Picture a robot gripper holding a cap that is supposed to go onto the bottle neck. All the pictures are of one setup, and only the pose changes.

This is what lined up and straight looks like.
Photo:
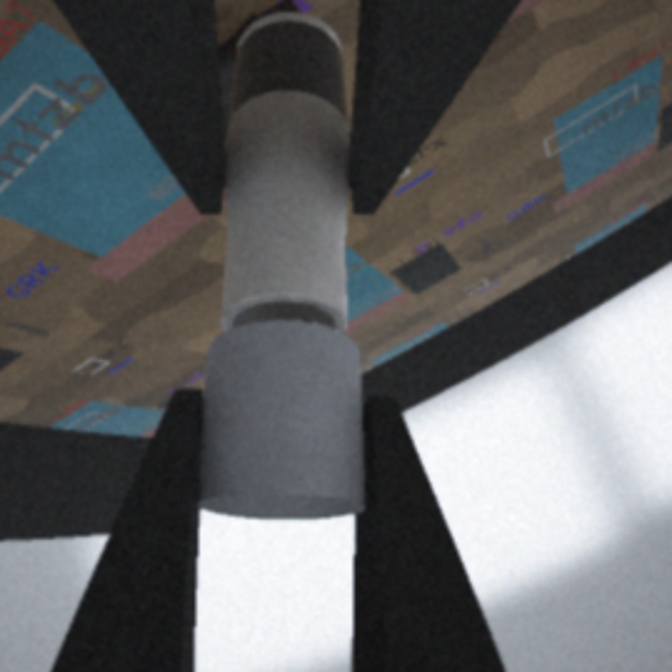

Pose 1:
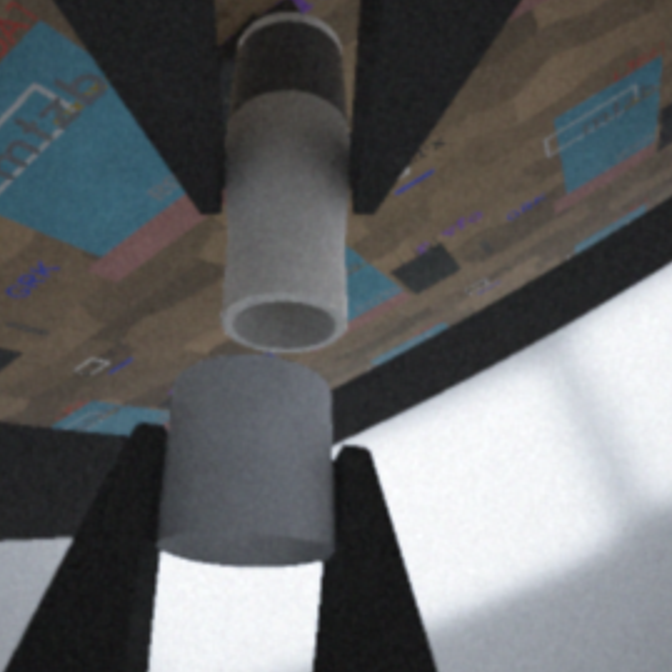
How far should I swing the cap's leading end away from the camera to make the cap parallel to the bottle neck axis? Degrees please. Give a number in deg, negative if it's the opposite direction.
-6.7

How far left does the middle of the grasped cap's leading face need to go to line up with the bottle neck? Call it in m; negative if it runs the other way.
-0.0051

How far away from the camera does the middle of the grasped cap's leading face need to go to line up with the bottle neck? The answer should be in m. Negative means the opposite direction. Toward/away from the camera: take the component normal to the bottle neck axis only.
0.0006

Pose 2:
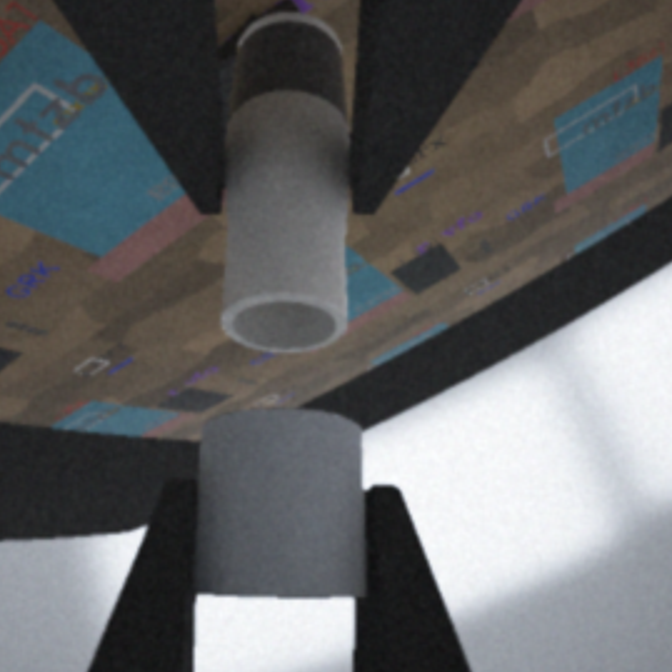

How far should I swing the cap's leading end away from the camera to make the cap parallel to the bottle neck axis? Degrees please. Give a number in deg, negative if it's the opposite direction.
0.1

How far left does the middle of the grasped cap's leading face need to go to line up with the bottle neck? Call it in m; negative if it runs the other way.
-0.0001

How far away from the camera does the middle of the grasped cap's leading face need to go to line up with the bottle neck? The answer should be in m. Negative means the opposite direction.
-0.0001

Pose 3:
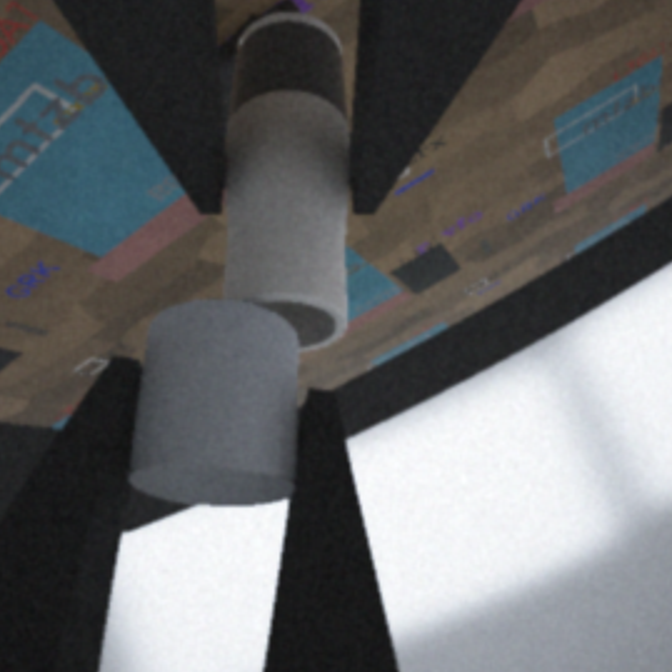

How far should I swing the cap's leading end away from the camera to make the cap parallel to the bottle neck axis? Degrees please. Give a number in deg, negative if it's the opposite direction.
-3.0

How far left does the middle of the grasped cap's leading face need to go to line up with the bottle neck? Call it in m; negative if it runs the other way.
-0.0103

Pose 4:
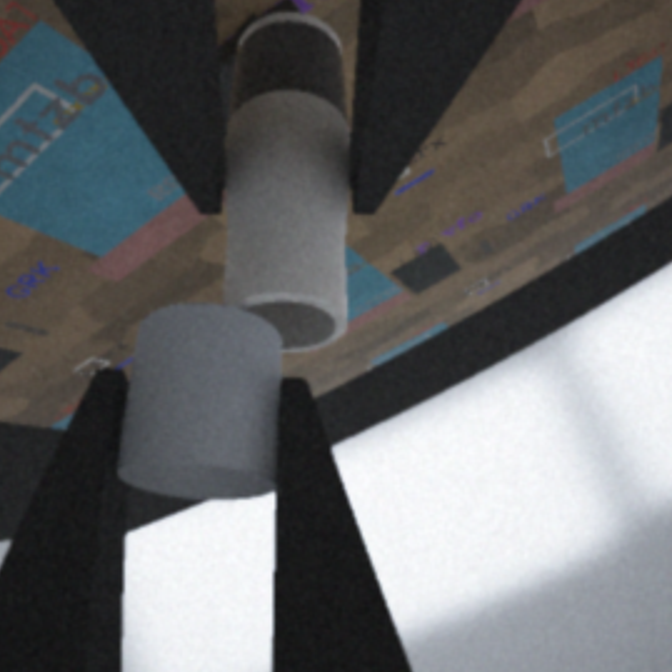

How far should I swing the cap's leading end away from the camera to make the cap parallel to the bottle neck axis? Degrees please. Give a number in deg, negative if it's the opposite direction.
-1.5

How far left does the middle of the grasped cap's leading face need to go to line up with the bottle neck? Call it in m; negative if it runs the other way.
-0.0128

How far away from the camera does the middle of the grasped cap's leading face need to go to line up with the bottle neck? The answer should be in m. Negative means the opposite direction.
-0.0038
